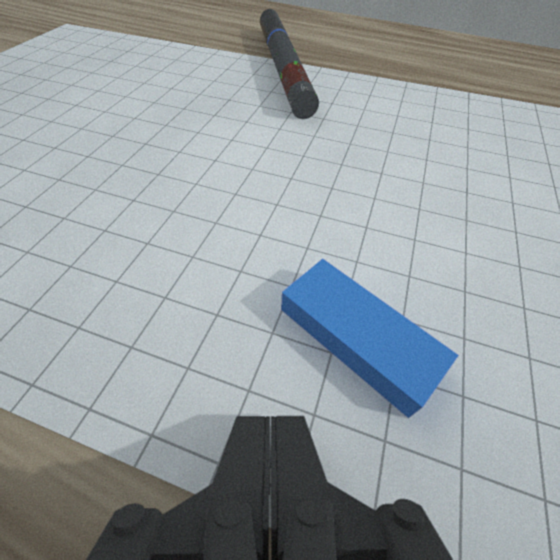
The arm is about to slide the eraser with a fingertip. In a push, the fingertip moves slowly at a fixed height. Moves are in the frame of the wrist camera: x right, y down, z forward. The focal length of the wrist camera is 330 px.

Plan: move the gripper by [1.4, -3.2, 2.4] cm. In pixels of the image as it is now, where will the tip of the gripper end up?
[314, 303]

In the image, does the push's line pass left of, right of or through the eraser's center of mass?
Left of it

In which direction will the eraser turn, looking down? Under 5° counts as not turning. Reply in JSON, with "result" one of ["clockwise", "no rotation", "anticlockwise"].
{"result": "clockwise"}
